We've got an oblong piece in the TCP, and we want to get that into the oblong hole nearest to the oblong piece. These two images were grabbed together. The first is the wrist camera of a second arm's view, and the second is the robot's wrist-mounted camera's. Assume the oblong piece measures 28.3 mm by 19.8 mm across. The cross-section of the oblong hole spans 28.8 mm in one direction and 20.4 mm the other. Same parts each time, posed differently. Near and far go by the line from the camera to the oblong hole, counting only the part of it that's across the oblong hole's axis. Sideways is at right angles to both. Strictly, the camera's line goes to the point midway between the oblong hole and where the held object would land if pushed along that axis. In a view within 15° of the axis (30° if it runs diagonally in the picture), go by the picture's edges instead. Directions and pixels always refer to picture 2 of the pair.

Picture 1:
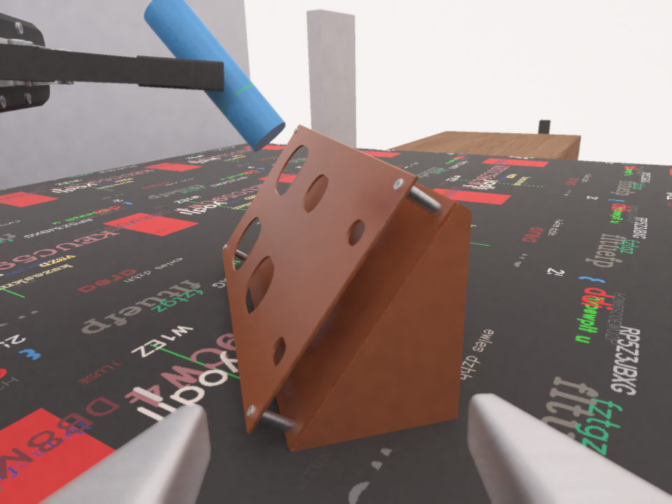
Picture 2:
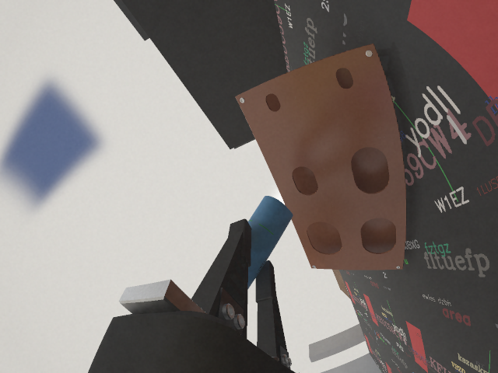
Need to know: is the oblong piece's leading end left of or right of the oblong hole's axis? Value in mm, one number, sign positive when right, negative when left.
-8.6
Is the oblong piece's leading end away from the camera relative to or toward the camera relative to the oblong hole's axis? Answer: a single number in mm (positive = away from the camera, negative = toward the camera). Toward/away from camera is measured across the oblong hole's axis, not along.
7.8
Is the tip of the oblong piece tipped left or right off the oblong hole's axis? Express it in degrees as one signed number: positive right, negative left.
1

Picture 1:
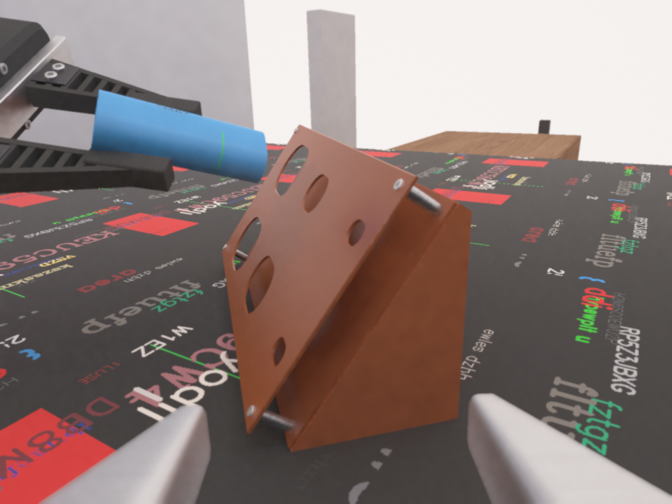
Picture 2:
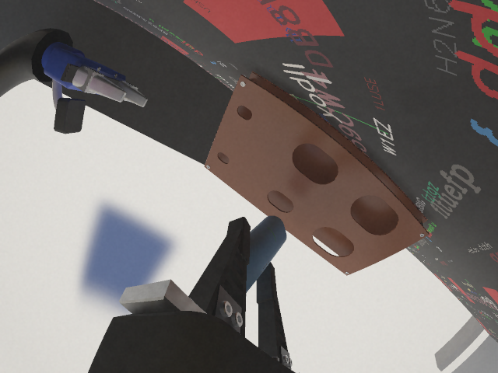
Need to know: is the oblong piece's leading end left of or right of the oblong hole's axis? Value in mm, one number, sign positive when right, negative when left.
9.0
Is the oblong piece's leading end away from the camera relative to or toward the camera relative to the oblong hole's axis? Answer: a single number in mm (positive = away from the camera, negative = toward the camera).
1.8

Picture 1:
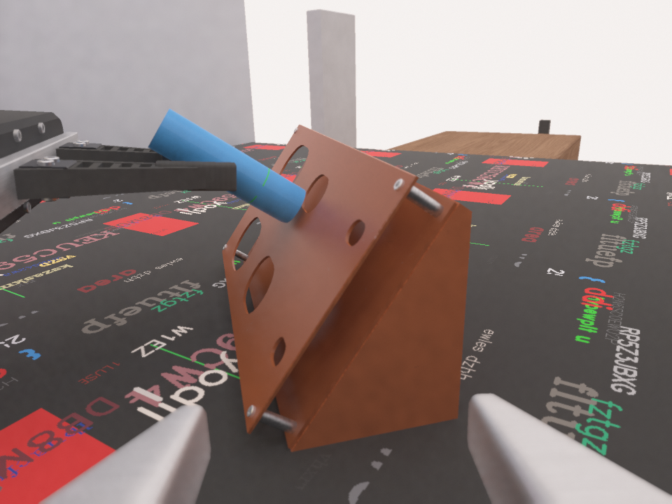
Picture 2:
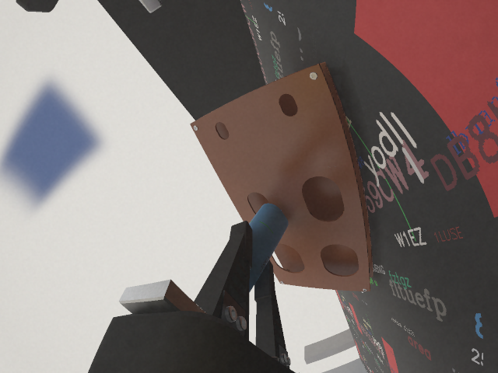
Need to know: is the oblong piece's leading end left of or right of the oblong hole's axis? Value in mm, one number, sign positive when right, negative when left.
15.0
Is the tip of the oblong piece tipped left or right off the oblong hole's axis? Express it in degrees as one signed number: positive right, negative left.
1

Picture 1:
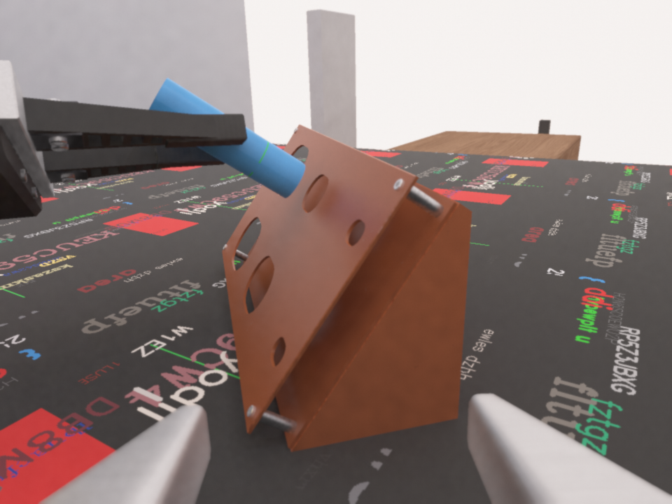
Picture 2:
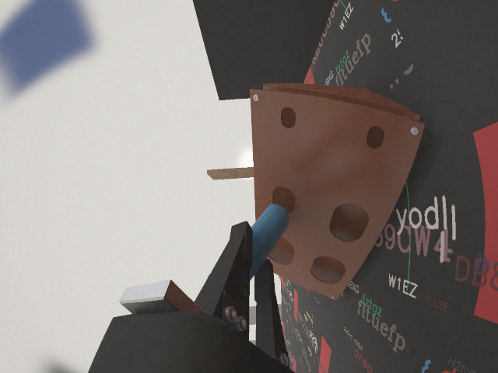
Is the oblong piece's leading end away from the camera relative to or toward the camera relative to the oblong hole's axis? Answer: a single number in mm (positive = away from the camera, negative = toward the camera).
8.5
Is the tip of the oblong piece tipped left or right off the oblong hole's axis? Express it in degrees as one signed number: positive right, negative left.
0
